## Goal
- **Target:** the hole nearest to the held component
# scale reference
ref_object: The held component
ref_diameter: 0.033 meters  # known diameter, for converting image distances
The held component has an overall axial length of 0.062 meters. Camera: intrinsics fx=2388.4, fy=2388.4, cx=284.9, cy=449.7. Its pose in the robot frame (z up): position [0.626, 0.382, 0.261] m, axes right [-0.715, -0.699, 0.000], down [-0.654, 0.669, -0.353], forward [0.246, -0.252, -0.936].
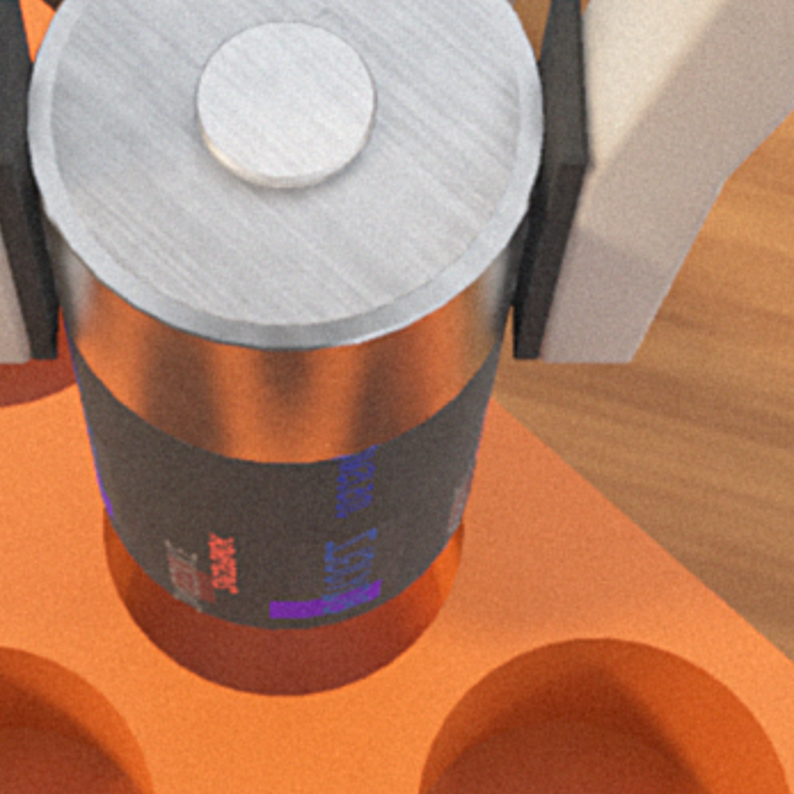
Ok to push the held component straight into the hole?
Yes. It's lined up and straight, so push it straight in.

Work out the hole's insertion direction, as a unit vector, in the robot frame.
[0.00, 0.00, -1.00]

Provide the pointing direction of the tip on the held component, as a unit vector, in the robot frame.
[0.00, 0.00, -1.00]

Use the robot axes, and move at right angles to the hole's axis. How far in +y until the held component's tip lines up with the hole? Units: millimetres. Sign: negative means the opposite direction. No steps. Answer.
0.0

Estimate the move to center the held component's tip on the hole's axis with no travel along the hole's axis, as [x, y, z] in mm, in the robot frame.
[0.2, 0.0, 0.0]

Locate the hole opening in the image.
(283, 521)

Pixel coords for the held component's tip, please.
(285, 449)

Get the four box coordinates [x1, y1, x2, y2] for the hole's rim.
[104, 356, 463, 695]

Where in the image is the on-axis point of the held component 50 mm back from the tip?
(285, 187)

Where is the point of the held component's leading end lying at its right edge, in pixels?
(474, 448)

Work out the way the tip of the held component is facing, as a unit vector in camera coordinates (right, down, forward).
[0.00, 0.35, 0.94]

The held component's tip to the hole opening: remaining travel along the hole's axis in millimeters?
19.8 mm

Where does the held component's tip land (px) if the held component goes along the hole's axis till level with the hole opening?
(285, 522)

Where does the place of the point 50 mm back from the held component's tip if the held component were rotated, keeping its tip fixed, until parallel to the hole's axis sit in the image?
(284, 187)

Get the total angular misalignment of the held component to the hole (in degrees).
0°
